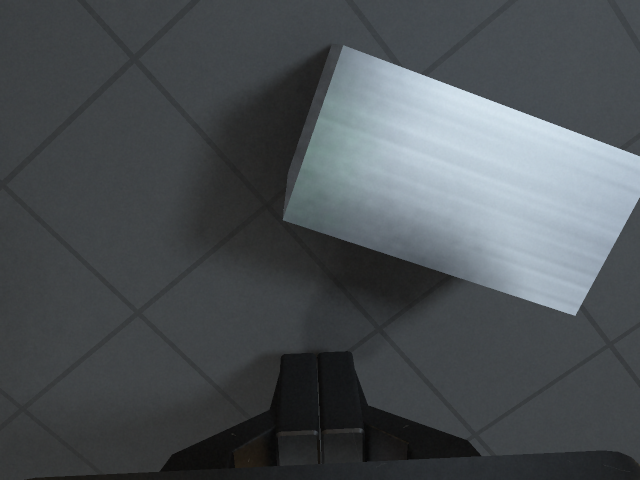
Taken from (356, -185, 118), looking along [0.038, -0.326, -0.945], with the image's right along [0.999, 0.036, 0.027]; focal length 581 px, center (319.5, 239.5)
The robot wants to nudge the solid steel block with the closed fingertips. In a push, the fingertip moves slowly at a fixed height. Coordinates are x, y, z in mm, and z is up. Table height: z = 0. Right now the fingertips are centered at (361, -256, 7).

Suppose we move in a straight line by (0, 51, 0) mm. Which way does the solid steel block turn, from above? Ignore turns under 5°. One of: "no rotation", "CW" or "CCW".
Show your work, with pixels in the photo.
The push goes from (317, 378) to (329, 151).
In the photo, it goes mostly up.
The center of mass is at (443, 168). Projected to the push's height, it's at (432, 158).
The push's line passes left of the center of mass.
Pushing up, left of the center of mass, turns it clockwise.
Answer: CW
